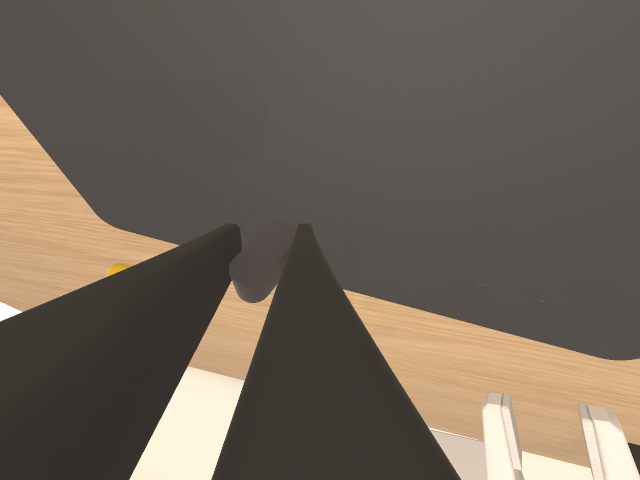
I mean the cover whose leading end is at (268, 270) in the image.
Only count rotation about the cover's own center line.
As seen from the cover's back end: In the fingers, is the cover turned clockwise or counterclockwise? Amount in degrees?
Clockwise, 31 degrees
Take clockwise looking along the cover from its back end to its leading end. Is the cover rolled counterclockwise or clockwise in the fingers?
Clockwise
